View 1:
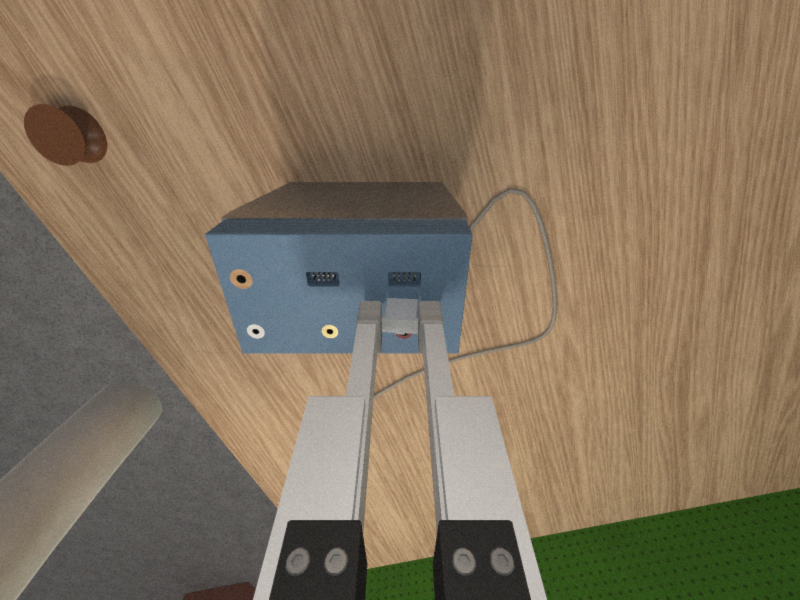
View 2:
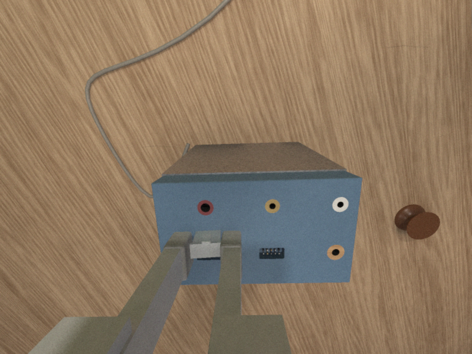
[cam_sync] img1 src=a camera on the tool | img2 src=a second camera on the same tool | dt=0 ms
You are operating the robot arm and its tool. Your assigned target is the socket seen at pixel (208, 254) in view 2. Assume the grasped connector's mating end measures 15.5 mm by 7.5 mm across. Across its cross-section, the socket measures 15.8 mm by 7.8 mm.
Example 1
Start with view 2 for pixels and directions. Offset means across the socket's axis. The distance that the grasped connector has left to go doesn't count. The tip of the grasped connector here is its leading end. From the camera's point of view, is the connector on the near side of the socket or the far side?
The near side.
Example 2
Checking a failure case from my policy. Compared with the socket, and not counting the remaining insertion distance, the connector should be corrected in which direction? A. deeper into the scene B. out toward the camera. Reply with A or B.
A
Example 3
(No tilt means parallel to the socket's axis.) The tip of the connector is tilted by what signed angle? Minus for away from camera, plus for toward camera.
-5.8°
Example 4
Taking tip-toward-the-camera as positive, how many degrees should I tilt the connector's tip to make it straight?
5.8 degrees
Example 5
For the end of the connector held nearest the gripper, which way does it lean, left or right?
right
